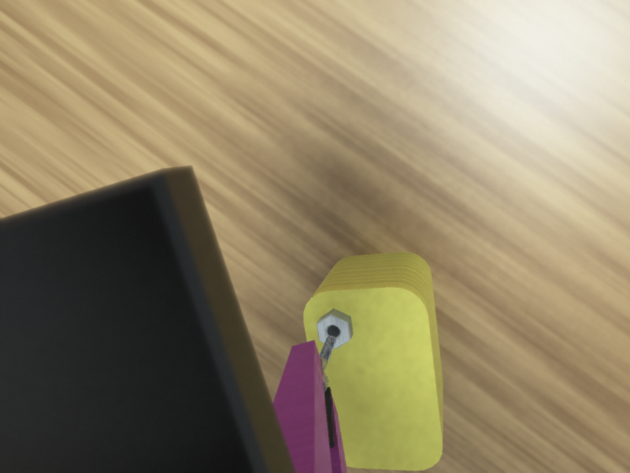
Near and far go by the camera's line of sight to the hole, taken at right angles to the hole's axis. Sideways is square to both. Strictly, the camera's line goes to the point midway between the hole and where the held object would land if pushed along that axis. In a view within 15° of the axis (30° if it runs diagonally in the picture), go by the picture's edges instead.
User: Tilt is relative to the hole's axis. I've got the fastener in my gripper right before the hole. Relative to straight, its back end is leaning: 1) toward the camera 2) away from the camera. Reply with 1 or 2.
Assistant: 2
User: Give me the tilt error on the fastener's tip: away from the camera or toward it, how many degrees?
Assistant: Toward the camera, 5°
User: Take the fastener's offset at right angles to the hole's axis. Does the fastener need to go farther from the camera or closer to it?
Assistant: Farther from the camera, by 1.1 mm.
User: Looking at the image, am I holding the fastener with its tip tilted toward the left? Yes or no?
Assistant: Yes
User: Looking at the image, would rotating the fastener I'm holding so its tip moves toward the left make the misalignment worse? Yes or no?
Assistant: Yes
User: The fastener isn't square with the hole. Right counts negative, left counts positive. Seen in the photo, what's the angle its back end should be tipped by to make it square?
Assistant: 3°
